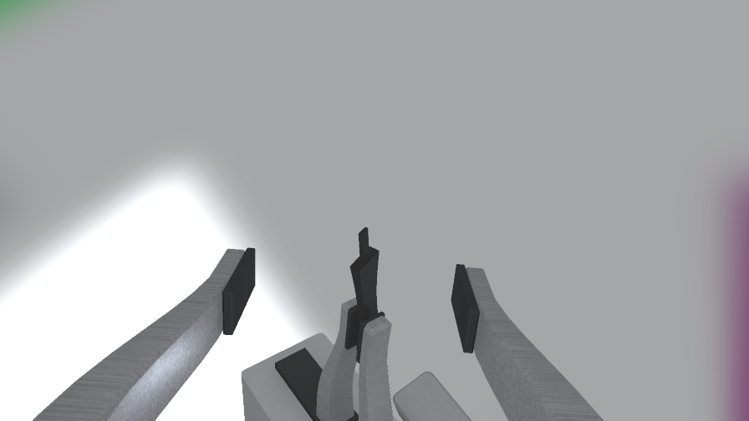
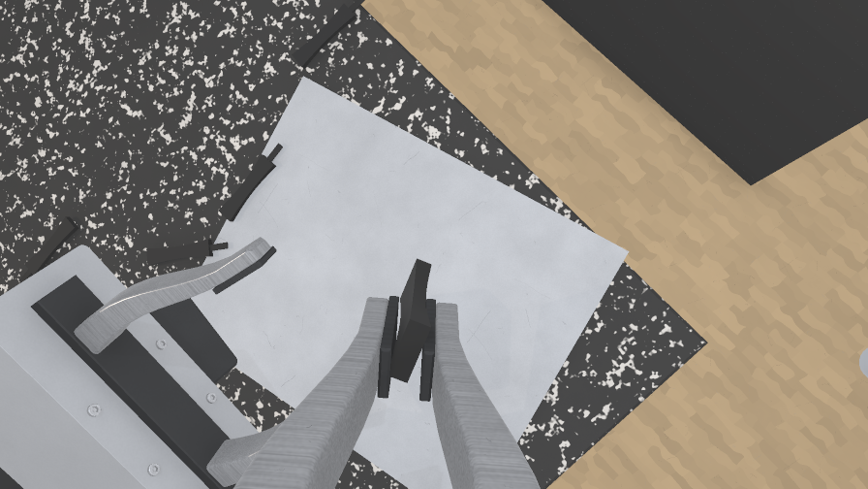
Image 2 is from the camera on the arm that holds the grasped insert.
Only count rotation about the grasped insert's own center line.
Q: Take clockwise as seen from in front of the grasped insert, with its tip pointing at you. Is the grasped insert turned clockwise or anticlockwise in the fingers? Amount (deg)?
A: anticlockwise, 18°

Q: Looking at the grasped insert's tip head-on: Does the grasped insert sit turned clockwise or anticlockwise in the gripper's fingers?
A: anticlockwise

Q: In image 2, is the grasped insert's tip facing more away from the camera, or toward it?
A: away
